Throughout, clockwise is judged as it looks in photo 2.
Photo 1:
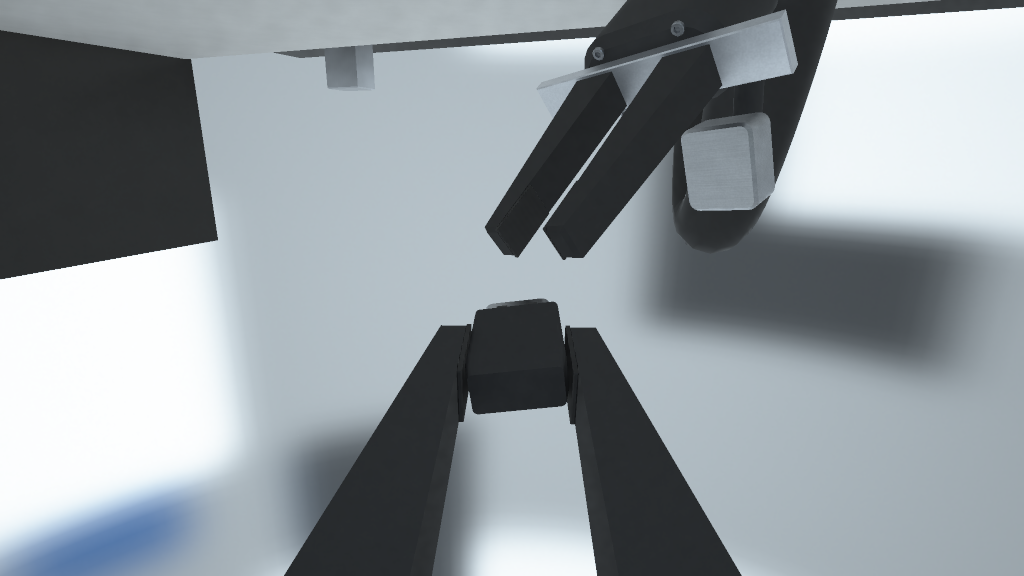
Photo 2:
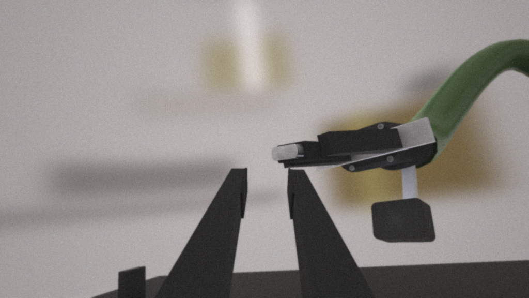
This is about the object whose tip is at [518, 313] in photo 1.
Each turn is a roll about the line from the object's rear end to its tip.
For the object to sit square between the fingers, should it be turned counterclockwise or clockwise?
counterclockwise
